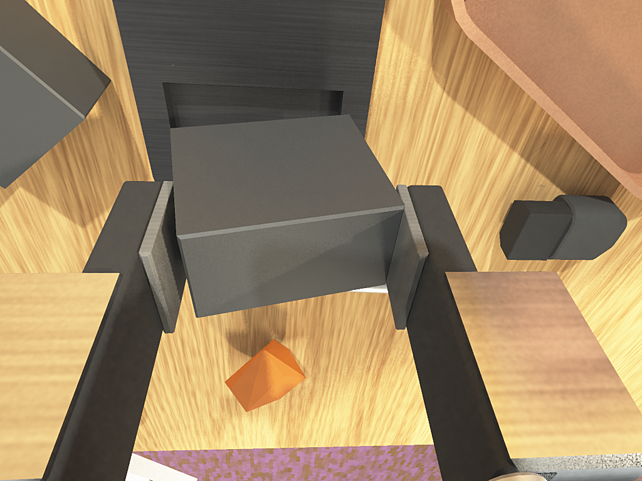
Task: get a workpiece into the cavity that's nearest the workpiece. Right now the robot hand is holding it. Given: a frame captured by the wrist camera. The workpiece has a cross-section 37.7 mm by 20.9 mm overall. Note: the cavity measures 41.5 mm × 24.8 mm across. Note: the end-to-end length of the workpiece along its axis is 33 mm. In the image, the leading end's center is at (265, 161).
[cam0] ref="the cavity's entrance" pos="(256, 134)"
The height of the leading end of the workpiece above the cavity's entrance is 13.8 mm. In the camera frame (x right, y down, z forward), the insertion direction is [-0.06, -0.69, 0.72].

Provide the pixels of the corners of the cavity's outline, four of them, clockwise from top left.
(162, 82), (343, 90), (334, 177), (178, 173)
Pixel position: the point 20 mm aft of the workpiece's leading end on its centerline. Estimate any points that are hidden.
(282, 218)
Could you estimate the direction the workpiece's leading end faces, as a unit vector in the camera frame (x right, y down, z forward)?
[-0.27, -0.69, 0.67]
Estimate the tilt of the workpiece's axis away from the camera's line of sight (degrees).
35
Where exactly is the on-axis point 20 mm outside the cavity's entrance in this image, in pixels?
(251, 180)
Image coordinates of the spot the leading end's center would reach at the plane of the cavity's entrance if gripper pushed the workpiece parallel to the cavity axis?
(267, 131)
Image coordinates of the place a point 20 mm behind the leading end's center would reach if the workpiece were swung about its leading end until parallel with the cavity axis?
(261, 218)
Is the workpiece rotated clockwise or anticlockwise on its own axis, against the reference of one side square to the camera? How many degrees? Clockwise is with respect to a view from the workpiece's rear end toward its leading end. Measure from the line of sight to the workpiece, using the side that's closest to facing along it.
13° clockwise
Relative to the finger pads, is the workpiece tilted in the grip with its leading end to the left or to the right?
Left
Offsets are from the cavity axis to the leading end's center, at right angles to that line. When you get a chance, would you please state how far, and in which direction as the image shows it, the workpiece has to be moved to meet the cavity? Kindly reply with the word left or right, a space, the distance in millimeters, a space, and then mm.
left 2.6 mm
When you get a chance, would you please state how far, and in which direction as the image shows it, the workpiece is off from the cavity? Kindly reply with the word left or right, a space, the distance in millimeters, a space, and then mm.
right 2.6 mm
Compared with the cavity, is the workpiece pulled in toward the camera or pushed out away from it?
Pulled in
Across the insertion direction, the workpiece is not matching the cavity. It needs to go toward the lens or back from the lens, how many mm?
Back from the lens, 1.3 mm.
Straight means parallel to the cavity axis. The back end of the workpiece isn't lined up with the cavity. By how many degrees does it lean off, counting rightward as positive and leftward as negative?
+12°
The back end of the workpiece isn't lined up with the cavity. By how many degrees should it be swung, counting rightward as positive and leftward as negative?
-12°
